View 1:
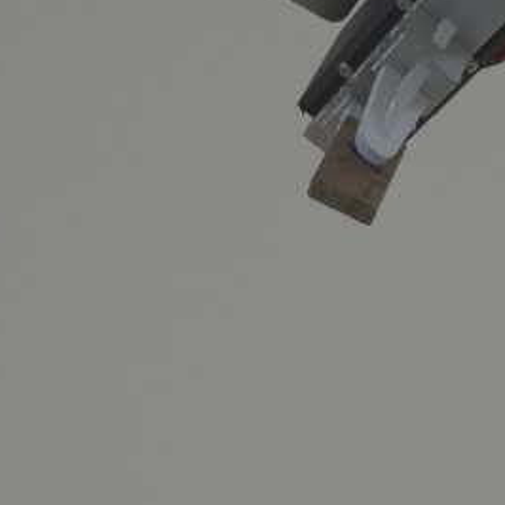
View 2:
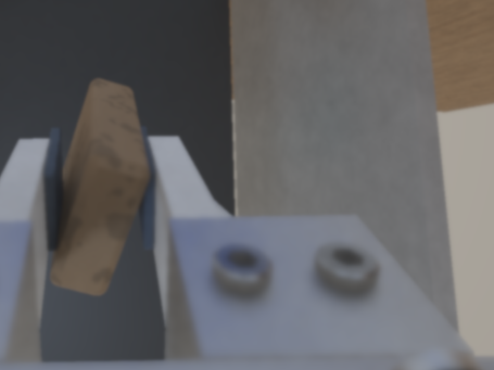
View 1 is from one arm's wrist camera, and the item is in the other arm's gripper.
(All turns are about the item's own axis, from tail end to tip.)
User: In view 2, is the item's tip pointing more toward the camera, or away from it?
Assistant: away
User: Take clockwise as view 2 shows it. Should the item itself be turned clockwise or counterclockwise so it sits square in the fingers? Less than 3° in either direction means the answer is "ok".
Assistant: counterclockwise
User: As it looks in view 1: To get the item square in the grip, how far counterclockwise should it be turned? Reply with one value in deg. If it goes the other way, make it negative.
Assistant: -18
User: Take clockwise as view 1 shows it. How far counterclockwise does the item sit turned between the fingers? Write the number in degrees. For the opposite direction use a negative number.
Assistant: 18
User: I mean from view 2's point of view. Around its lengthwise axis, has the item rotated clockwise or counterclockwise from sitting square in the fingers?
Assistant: clockwise
